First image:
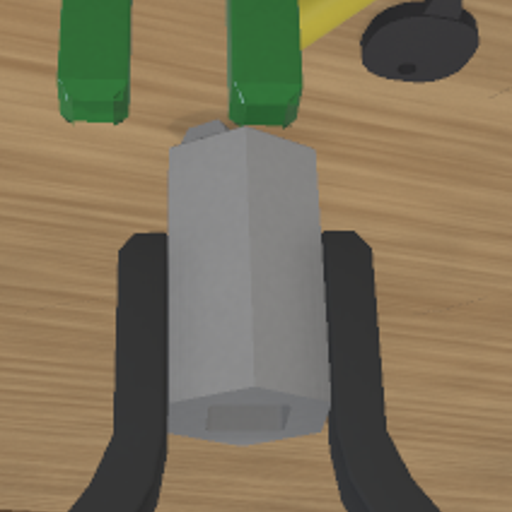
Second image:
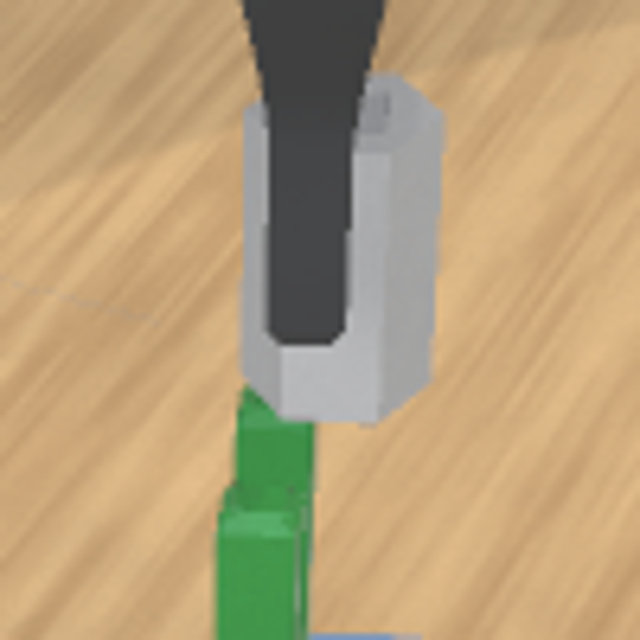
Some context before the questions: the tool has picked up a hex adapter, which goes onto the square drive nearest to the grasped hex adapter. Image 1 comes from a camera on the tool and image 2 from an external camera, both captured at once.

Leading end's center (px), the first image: [239, 167]
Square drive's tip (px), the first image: [265, 115]
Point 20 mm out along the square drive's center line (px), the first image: [273, 319]
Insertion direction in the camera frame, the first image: [-0.02, -0.88, 0.48]
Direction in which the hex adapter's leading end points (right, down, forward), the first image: [-0.03, -0.87, 0.49]
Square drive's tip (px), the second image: [278, 394]
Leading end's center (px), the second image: [334, 381]
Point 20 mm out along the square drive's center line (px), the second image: [285, 178]
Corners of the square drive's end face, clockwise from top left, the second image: [249, 375], [312, 379], [307, 413], [243, 409]
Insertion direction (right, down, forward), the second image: [0.07, 0.81, 0.58]
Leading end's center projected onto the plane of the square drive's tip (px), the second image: [333, 411]
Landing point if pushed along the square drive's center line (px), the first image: [239, 140]

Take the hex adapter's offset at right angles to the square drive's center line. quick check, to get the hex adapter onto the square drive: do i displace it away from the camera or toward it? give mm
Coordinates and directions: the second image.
away from the camera, 2.3 mm

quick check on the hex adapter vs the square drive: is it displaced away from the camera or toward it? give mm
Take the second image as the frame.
toward the camera, 2.3 mm

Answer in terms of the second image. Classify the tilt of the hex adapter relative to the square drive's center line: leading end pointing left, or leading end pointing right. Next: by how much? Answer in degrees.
1° right

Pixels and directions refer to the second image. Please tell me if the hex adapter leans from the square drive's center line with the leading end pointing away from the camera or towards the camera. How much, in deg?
0°
